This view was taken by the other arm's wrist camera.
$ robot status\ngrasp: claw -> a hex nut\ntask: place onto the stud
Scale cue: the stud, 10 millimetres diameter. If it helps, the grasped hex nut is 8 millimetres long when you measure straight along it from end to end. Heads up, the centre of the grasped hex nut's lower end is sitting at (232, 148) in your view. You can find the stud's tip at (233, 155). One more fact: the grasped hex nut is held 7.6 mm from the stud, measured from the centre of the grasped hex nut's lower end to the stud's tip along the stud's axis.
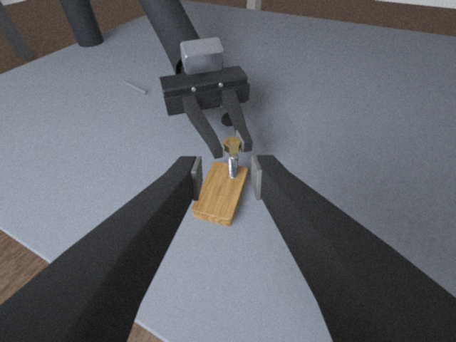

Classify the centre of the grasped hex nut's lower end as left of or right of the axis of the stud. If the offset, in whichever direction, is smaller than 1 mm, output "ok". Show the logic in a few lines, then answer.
Lower end at (232, 148), stud at (233, 155)
Gap along the axis ≈ 7.6 mm
Pushed straight on, it lands at (231, 153)
Its miss has a component of 1.7 px left
Scale that way ≈ 0.97 px/mm
Offset = 1.7 / 0.97 = 1.8 mm
So: left
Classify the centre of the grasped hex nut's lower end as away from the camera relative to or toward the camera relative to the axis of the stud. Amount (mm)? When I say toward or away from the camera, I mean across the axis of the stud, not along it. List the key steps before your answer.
Lower end at (232, 148), stud at (233, 155)
Gap along the axis ≈ 7.6 mm
Pushed straight on, it lands at (231, 153)
Its miss has a component of 1.3 px away from the camera
Scale that way ≈ 0.68 px/mm
Offset = 1.3 / 0.68 = 1.9 mm
So: 1.9 mm away
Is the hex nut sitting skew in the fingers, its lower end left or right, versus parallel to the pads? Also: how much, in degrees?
Hard to tell from this view: somewhere between 11 deg left and 17 deg right. A closer look or another angle would help.
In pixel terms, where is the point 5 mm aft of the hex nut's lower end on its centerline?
(232, 144)
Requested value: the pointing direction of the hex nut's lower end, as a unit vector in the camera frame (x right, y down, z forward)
[0.01, 0.65, 0.76]
